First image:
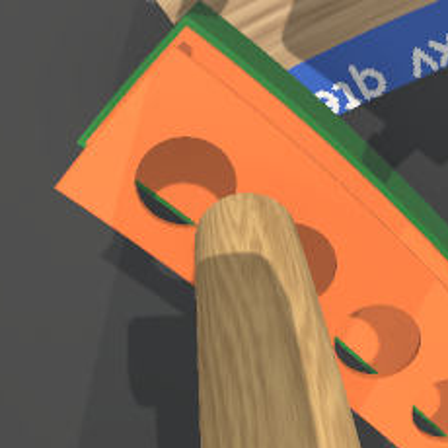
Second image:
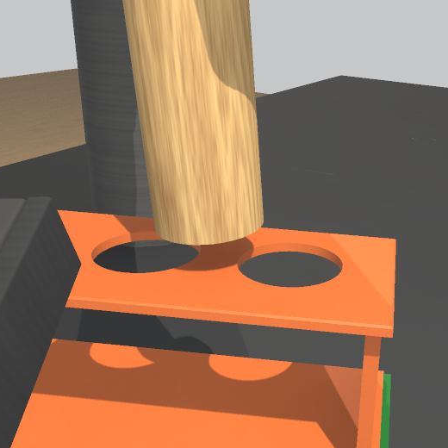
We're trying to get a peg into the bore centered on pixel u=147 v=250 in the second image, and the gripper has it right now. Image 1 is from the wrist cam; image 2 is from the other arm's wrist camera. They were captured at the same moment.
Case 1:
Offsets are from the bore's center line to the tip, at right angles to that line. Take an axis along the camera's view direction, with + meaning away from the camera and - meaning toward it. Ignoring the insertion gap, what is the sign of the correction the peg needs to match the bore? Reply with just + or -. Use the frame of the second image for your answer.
+
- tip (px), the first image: (246, 239)
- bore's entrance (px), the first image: (289, 265)
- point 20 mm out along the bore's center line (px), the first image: (293, 305)
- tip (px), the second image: (210, 223)
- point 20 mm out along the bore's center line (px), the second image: (141, 162)
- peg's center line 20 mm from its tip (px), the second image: (200, 130)
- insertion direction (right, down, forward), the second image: [-0.06, 0.93, 0.37]
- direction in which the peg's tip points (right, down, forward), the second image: [0.01, 0.92, 0.39]
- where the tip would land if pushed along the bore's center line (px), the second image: (211, 258)
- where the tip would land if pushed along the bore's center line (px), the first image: (246, 225)

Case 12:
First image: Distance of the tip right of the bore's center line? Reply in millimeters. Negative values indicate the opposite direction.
-9.3

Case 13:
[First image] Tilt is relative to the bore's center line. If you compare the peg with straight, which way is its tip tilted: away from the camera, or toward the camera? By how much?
Toward the camera, 2 degrees

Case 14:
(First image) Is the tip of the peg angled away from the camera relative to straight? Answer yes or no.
no

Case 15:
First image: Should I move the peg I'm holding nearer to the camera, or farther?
I should move it farther.
